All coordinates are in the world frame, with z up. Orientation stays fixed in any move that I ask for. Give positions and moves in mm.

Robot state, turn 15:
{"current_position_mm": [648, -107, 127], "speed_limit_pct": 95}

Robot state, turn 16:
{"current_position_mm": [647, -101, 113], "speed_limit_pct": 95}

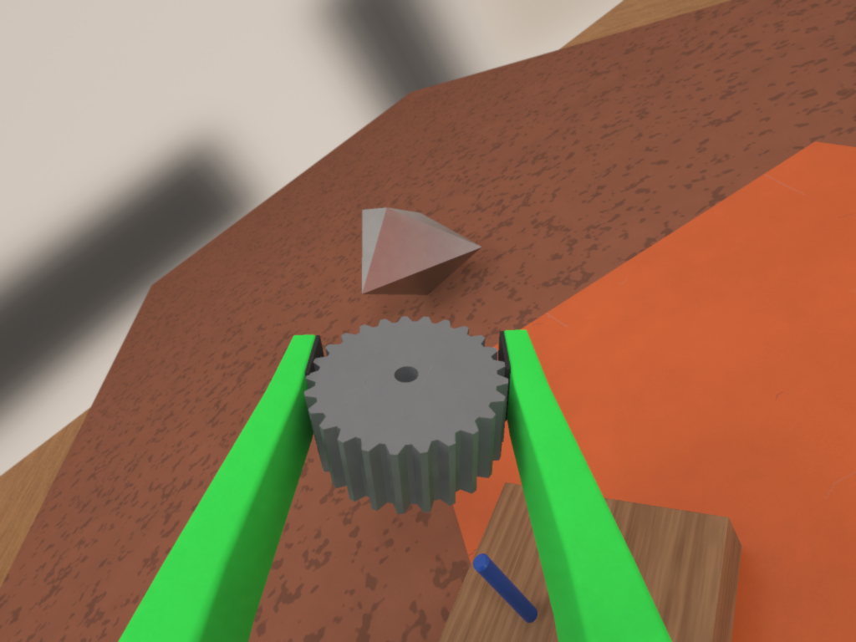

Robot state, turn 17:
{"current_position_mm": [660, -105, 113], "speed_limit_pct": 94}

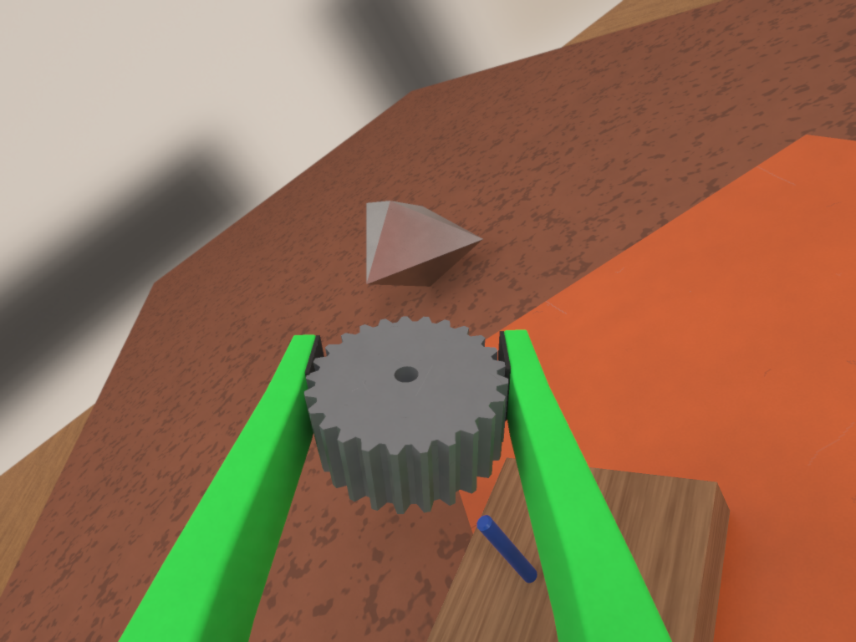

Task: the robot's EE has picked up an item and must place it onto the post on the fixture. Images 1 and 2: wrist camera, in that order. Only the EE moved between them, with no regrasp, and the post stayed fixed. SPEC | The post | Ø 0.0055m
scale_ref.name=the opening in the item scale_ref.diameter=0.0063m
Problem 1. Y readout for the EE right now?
-105 mm
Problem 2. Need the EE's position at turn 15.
[648, -107, 127]
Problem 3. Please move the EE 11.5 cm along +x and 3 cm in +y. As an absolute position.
[775, -75, 113]
